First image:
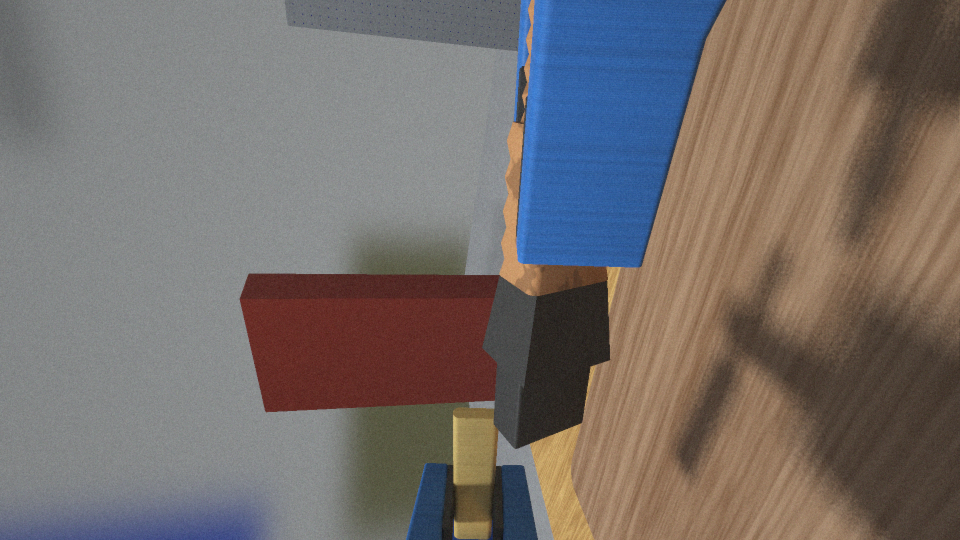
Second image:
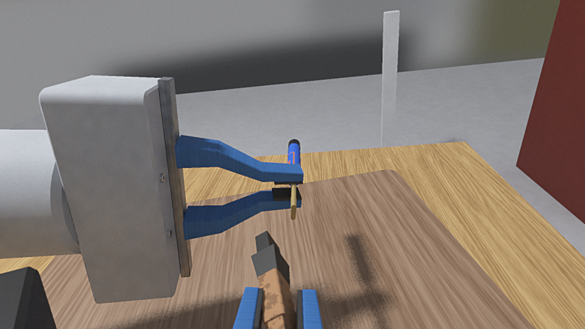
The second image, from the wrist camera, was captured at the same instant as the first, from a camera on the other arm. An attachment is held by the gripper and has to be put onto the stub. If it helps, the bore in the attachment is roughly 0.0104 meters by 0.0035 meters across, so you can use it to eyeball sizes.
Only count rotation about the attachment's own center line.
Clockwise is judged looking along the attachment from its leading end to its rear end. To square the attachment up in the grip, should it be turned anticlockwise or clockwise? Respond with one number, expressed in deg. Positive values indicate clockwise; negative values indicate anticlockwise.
-30

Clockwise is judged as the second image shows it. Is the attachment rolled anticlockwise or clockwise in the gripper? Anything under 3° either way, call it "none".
anticlockwise

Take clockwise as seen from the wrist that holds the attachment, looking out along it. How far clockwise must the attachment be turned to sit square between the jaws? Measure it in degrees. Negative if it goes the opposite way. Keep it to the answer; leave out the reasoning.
+30
